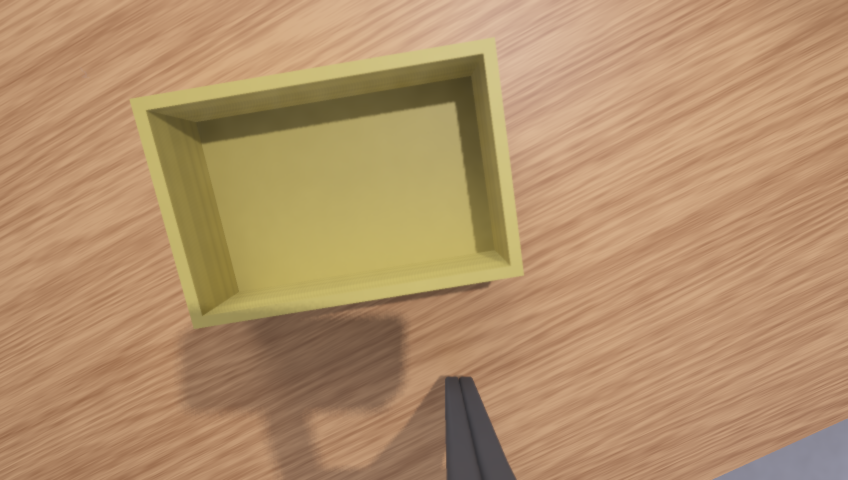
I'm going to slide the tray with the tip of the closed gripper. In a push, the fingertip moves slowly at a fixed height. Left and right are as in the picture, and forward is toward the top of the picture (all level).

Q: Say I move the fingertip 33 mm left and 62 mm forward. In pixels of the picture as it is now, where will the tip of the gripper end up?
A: [376, 239]

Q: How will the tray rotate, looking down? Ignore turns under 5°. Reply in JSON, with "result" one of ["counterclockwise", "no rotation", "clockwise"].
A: {"result": "no rotation"}
